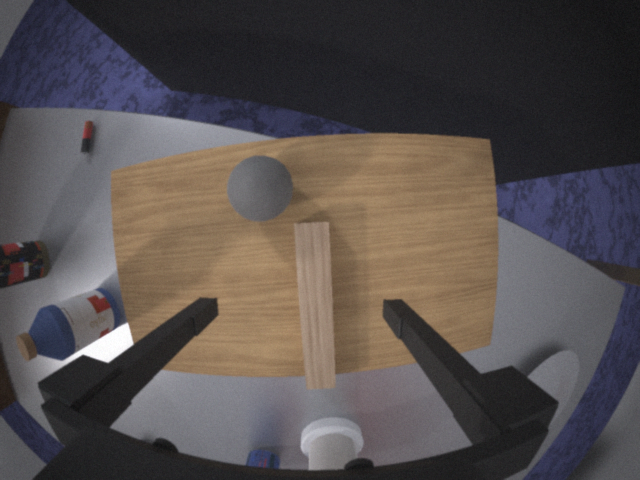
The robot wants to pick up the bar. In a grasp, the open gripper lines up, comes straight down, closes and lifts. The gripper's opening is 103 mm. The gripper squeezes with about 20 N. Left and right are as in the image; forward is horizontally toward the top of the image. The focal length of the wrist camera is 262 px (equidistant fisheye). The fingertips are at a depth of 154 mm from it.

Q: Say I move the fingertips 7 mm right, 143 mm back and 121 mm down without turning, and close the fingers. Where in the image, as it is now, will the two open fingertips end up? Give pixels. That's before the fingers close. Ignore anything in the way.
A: [271, 383] and [355, 383]

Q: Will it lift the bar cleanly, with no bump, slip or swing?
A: Yes

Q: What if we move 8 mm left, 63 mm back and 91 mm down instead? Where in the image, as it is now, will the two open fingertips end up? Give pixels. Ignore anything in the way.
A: [247, 336] and [348, 337]

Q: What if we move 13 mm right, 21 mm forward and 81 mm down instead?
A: [261, 256] and [375, 256]
